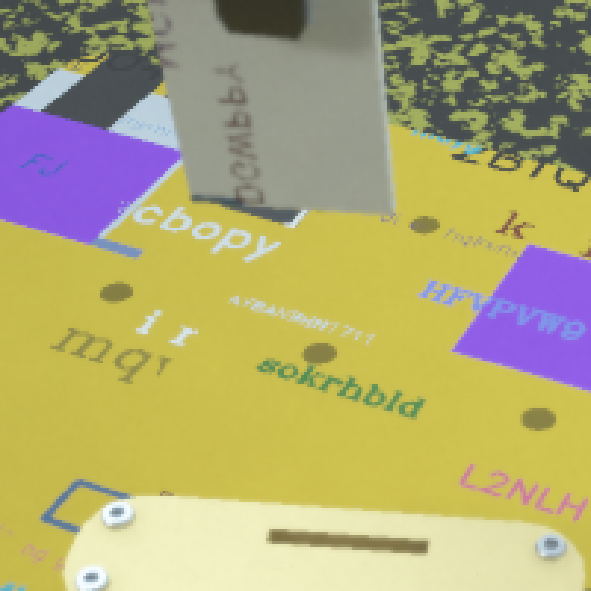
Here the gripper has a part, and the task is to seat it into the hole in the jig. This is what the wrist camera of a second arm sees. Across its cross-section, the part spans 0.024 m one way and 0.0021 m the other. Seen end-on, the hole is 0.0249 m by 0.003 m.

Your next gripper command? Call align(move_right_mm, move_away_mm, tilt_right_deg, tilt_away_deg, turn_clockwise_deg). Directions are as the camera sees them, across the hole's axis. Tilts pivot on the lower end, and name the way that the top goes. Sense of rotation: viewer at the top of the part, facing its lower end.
align(0.0, 0.0, 0, 0, 0)
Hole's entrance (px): (347, 541)
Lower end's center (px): (294, 204)
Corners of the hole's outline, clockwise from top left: (269, 528), (430, 540), (427, 554), (265, 542)
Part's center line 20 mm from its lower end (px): (268, 40)
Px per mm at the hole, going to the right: 6.6
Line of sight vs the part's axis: 57°
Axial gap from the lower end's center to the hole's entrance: 59 mm
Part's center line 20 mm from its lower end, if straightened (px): (268, 41)
